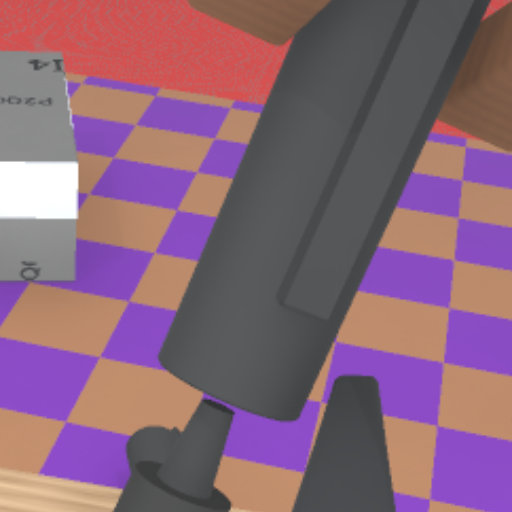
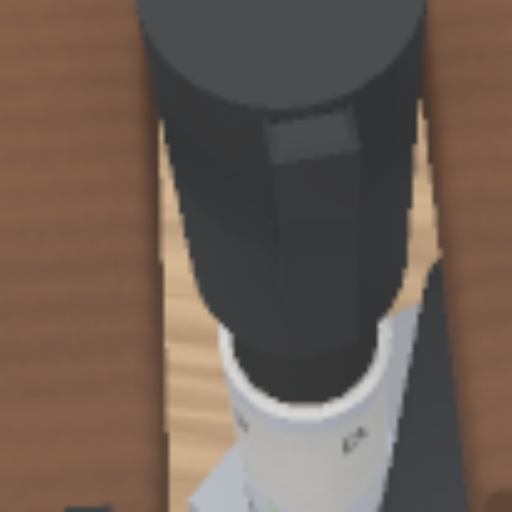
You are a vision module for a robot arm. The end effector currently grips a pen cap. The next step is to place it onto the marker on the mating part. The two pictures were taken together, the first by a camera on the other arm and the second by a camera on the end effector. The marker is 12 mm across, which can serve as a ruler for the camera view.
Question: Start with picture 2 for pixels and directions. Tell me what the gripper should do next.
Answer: It's lined up and straight, so guide it straight on.
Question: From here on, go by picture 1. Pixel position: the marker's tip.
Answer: (218, 406)
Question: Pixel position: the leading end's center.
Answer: (227, 388)
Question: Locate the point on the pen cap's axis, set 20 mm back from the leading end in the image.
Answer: (309, 202)
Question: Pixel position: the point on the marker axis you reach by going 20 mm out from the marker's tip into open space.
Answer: (299, 221)
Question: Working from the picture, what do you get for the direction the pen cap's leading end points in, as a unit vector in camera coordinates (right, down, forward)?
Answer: [-0.39, 0.90, 0.22]
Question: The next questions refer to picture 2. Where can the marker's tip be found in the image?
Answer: (299, 255)
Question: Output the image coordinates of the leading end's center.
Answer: (299, 252)
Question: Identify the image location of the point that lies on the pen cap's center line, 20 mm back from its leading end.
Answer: (293, 164)
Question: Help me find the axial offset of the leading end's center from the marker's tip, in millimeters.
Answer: 2.1
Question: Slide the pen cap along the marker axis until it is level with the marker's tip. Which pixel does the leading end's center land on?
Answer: (299, 260)
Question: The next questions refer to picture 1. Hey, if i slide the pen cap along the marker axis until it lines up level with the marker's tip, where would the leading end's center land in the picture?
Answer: (219, 407)
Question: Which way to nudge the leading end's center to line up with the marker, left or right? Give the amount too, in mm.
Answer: 0.1 mm left
